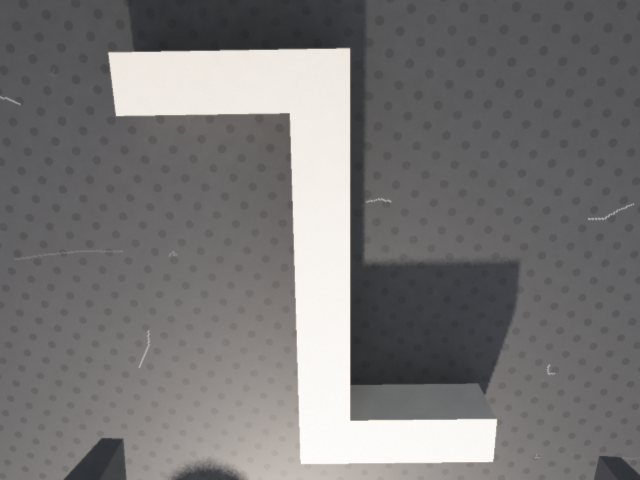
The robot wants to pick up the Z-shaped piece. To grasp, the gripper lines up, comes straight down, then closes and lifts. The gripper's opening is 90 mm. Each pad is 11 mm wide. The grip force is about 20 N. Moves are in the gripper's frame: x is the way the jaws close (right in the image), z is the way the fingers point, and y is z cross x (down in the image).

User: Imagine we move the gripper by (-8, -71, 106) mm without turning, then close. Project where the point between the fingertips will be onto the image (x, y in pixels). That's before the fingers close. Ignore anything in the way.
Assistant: (328, 82)

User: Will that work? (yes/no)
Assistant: no
